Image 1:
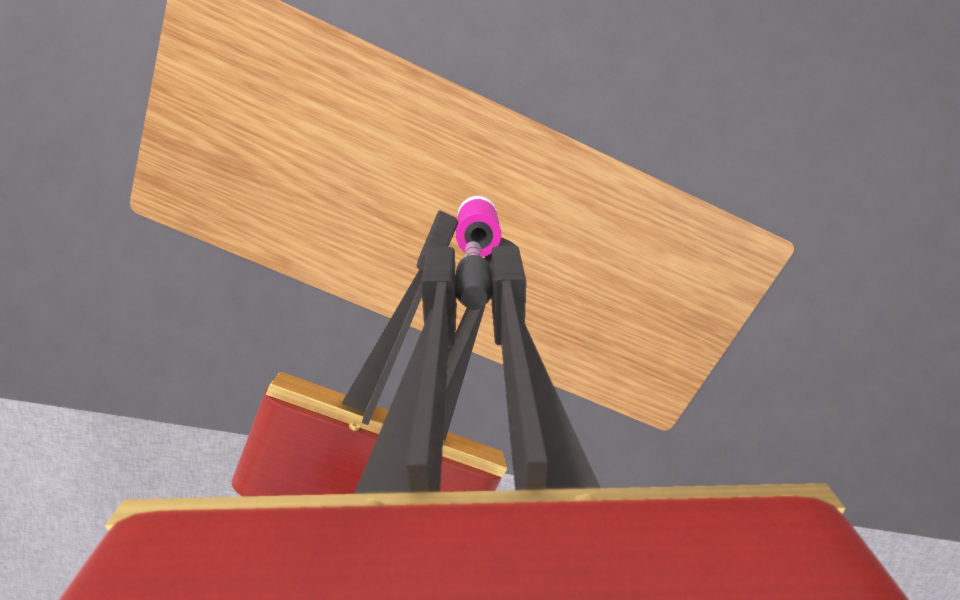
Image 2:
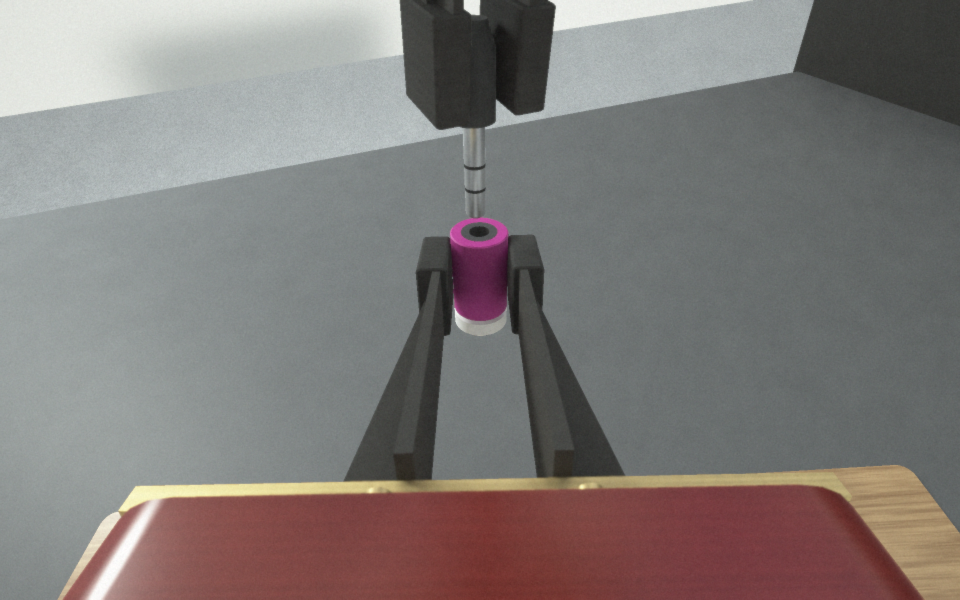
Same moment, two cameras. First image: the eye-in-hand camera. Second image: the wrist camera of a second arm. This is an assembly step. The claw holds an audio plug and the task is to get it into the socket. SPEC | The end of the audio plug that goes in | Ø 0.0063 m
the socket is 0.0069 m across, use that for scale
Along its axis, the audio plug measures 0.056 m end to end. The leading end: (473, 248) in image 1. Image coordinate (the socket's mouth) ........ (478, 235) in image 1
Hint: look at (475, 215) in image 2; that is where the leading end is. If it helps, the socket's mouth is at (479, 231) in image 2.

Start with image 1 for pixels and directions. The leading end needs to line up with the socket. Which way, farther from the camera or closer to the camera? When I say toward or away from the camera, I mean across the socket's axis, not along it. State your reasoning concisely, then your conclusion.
Image 1: leading end at (473, 248), socket at (478, 235)
Image 2: leading end at (475, 215), socket at (479, 231)
Let g be the gap along the axis, d the offset away from image 1's camera, and s the offset to the right in image 1
s ≈ -2.5 mm
In image 1 it looks 5.0 mm out along the axis: 0.26 g + 0.97 d + 0.02 s = 5.0
In image 2 it looks 5.2 mm out along the axis: 0.86 g - 0.46 d + 0.23 s = 5.2
Solving: g = 8.3 mm, d = 3.0 mm
Answer: closer
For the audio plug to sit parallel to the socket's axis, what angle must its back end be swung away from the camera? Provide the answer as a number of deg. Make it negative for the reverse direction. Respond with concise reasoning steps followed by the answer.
If it were straight, the audio plug would be seen about 16° from end-on
It's seen about 16° from end-on
Its back end leans 16 - 16 = 0°
Answer: 0
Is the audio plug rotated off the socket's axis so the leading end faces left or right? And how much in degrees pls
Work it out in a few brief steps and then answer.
Leading end at (473, 248)
50 mm back along its center line: (473, 291)
If it were straight, that would be at (473, 291)
The difference has a component of 0.0 px right
At about 3.11 px/mm, that's 0.0 / 3.11 = 0.0 mm
Its back end leans asin(0.0 / 50) = 0° that way
Answer: 0°
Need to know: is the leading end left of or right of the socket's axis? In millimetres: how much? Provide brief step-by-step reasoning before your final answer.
Leading end at (473, 248), socket at (478, 235)
Gap along the axis ≈ 8.4 mm
Pushed straight in, it lands at (473, 242)
Its miss has a component of 5.9 px left
Scale that way ≈ 2.35 px/mm
Offset = 5.9 / 2.35 = 2.5 mm
Answer: 2.5 mm left
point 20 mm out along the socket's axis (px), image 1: (479, 248)
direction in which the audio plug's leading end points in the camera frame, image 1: [-0.02, -0.37, 0.93]
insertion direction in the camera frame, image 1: [-0.02, -0.37, 0.93]
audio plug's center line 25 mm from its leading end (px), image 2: (474, 137)
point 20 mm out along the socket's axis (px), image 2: (478, 175)
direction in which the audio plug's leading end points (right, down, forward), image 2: [0.02, 0.78, 0.63]
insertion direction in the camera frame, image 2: [0.02, 0.78, 0.63]
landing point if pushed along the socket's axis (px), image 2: (476, 237)
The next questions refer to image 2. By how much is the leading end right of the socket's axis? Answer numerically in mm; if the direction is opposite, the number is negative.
-0.9
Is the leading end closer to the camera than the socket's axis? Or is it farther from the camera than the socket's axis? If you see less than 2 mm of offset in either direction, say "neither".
closer
